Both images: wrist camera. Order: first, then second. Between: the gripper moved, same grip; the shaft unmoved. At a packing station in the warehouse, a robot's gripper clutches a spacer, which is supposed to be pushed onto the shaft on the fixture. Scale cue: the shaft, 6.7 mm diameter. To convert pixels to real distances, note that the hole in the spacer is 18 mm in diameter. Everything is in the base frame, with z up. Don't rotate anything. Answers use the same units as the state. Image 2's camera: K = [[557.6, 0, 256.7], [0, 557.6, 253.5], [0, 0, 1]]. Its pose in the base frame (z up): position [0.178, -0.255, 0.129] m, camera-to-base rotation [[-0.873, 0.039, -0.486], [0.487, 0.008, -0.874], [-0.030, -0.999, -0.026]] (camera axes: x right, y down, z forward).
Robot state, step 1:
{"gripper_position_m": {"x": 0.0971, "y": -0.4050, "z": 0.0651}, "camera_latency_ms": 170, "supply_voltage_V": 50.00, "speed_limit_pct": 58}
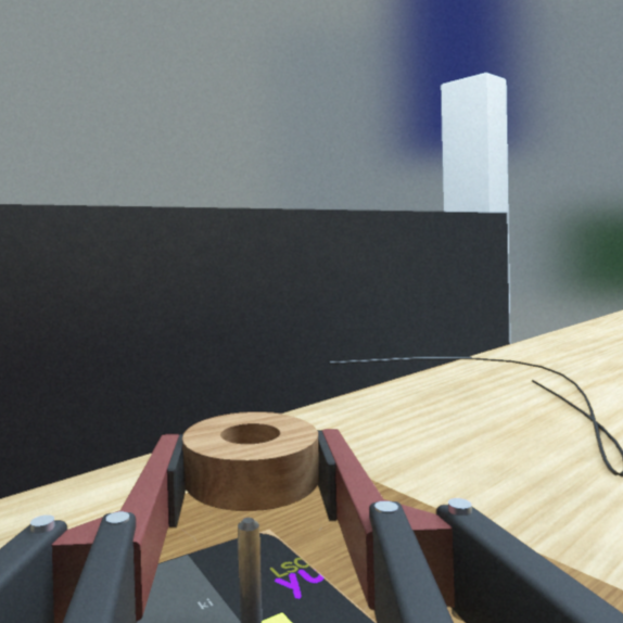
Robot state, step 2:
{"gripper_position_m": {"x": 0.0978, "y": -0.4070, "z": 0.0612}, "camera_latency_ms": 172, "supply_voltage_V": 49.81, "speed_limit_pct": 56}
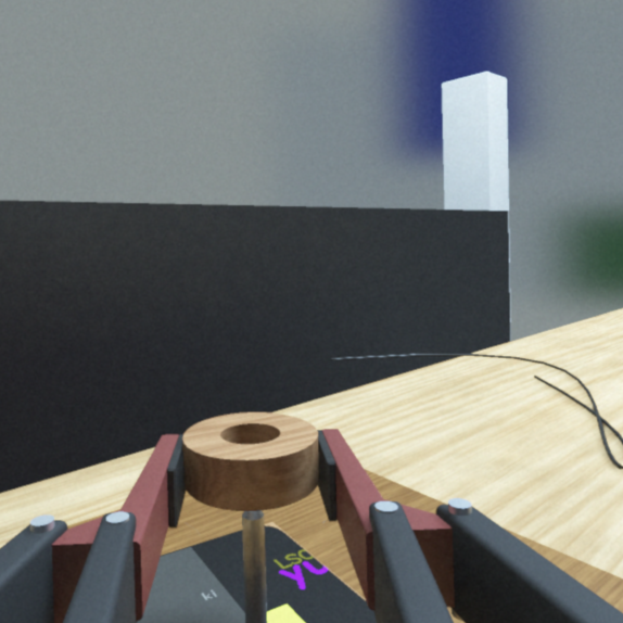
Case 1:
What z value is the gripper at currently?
0.0612
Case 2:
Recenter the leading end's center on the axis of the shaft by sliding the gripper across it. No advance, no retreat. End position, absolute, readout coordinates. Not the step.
{"x": 0.0959, "y": -0.4106, "z": 0.0612}
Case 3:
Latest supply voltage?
49.81 V
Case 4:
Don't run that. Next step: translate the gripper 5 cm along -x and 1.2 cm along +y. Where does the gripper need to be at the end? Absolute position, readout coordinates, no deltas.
{"x": 0.0478, "y": -0.3950, "z": 0.0612}
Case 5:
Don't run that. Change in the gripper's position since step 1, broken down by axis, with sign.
{"x": 0.0007, "y": -0.0020, "z": -0.0039}
